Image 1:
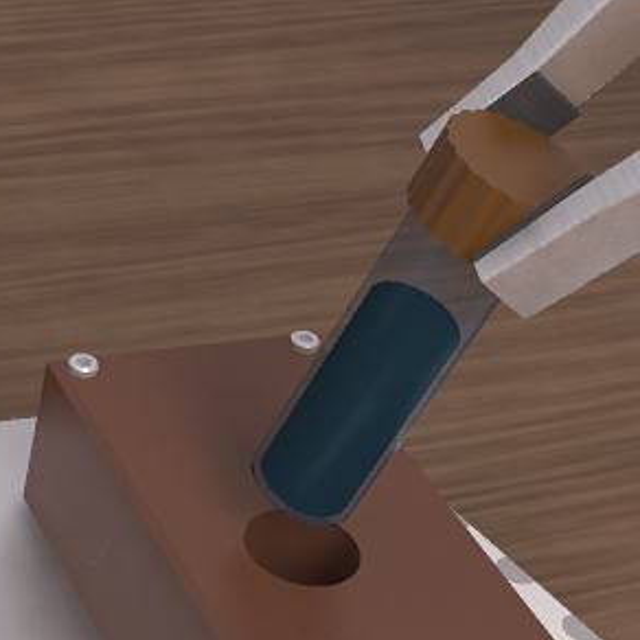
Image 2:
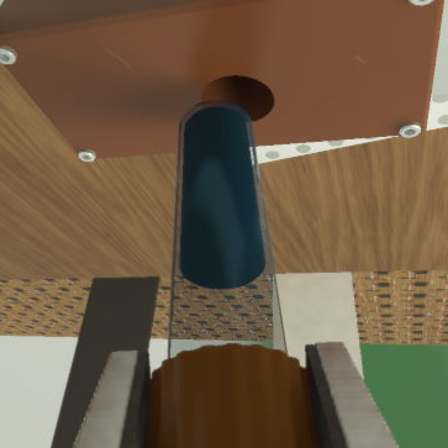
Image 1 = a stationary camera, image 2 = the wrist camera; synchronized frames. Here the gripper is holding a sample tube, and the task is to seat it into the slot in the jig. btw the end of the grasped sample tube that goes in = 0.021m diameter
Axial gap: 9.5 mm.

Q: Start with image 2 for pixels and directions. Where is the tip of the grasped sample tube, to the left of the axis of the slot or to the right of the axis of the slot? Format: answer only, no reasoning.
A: left
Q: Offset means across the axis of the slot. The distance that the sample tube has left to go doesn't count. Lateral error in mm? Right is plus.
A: -5.7 mm
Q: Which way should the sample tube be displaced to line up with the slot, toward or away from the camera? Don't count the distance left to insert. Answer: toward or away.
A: toward
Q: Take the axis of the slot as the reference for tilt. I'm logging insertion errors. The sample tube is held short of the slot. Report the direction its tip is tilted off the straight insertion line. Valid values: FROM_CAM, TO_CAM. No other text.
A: FROM_CAM
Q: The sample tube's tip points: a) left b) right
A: a
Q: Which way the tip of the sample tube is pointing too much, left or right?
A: It points too much to the left.
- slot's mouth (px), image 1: (302, 546)
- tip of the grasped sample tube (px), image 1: (300, 487)
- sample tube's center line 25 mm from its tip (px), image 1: (363, 393)
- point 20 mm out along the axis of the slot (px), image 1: (325, 462)
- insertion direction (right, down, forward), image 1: [-0.12, 0.83, 0.55]
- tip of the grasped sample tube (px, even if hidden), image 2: (215, 127)
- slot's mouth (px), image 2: (237, 100)
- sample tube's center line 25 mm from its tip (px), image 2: (219, 194)
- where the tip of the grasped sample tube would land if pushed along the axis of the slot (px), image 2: (218, 102)
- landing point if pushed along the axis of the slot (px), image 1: (289, 526)
